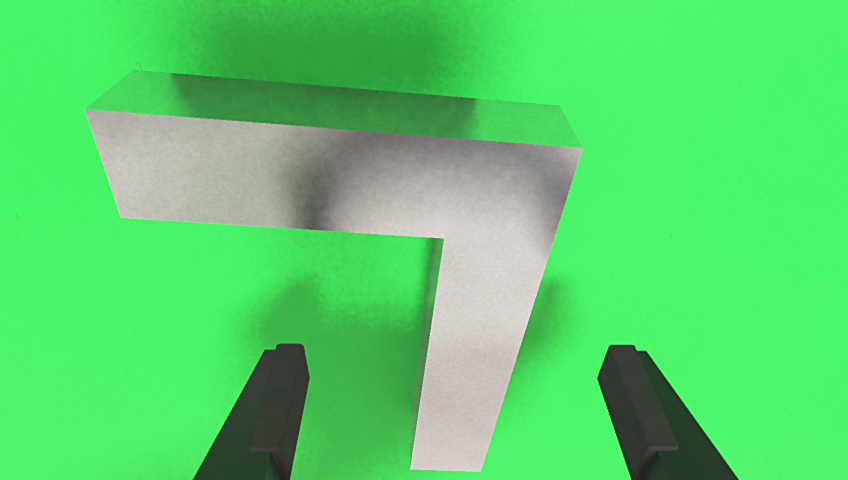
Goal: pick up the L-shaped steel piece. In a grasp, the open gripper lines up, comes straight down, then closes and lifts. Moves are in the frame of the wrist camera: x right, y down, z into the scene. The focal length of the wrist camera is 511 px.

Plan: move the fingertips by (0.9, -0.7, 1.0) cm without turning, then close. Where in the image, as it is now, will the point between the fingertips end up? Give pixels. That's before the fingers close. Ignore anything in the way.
(491, 323)

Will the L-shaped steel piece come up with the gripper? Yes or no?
No
